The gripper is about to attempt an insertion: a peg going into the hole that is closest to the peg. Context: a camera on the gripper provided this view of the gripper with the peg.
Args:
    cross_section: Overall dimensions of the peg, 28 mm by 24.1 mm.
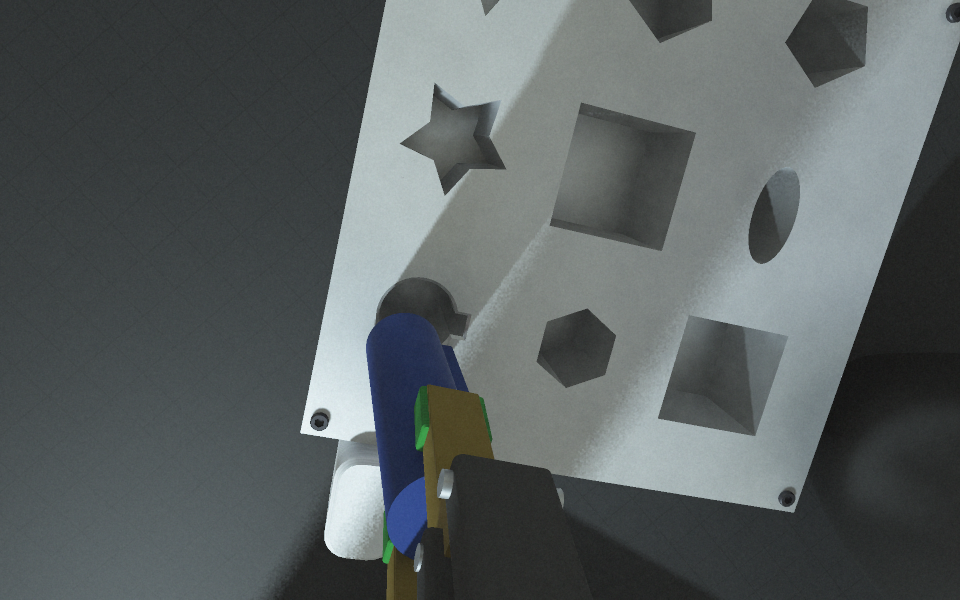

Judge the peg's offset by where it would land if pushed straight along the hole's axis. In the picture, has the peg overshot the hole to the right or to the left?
It has overshot to the left.

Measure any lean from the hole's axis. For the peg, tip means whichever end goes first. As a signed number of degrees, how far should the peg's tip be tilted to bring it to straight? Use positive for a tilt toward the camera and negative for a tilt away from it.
-9°

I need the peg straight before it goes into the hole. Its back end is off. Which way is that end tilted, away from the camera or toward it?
Away from the camera.

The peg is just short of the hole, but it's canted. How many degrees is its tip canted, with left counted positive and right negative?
+3°

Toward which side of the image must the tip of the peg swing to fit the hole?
Right

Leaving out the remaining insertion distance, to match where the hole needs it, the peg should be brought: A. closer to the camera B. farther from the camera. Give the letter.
A

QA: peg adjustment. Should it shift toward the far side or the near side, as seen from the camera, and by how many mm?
Near side, 8 mm

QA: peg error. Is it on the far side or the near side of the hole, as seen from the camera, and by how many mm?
Far side, 8 mm
